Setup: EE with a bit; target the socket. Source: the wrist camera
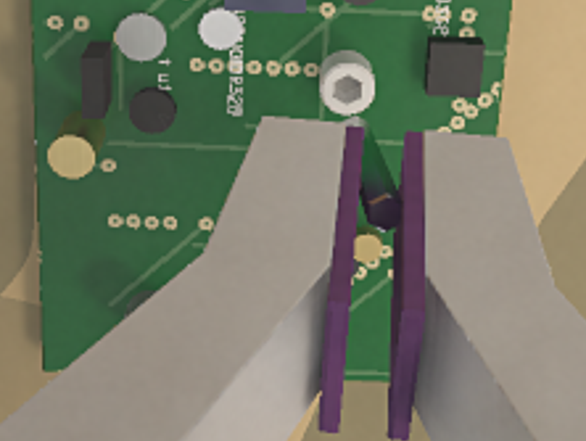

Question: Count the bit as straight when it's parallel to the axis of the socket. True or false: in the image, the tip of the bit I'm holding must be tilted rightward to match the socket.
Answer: True
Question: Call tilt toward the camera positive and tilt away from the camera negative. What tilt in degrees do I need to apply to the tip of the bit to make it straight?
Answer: +11°
